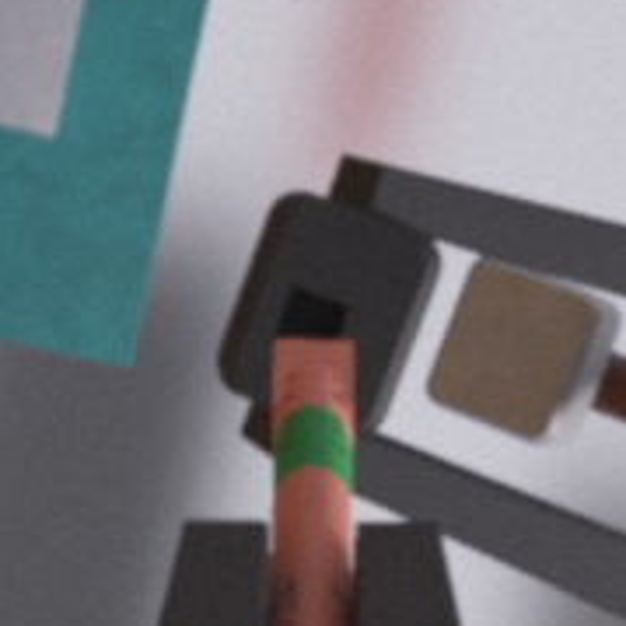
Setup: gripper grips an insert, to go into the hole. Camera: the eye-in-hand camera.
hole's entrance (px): (311, 325)
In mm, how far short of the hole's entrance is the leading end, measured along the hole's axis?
Hard to tell from nearly end-on: roughly 49 to 71 mm. A look from the side would help.
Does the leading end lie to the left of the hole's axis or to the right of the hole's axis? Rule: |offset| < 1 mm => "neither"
left
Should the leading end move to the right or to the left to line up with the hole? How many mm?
3.1 mm right
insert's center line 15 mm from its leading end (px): (311, 487)
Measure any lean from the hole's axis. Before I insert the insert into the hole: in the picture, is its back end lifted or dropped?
Dropped
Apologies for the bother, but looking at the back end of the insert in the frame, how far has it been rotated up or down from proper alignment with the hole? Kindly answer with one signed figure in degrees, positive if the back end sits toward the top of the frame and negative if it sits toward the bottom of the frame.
-34.4°
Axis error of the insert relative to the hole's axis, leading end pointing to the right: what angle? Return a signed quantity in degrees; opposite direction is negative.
3.1
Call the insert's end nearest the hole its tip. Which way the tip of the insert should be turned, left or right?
It should be turned to the left.
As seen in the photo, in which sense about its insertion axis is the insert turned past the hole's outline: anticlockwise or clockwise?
anticlockwise
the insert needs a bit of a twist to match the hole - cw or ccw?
cw
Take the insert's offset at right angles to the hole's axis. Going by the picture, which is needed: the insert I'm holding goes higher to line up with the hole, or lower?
lower
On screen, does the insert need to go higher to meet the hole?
No
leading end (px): (313, 368)
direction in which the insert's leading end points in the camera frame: [0.01, -0.69, 0.73]
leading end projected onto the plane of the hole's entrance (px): (286, 317)
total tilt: 34.5 degrees
